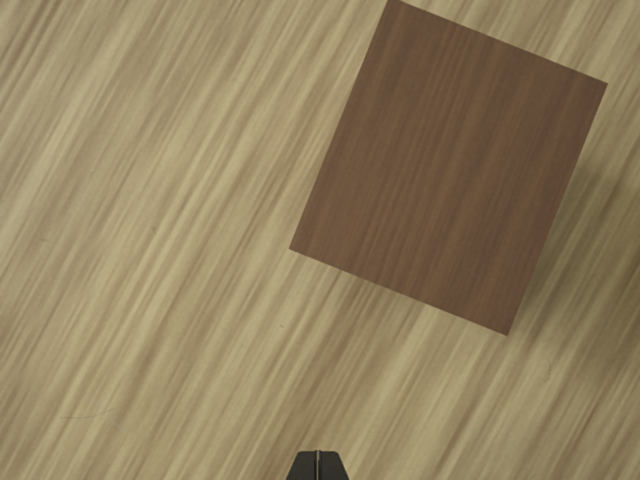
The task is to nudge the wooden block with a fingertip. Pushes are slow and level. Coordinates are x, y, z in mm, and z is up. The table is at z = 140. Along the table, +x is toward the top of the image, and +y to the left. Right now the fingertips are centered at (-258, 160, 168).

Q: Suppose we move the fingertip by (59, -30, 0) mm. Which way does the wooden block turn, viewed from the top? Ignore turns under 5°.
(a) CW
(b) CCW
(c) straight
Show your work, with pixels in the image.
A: The push goes from (317, 456) to (433, 227).
In the image, it goes mostly up.
The center of mass is at (421, 181).
The push's line passes right of the center of mass.
Pushing up, right of the center of mass, turns it counterclockwise.
Answer: b
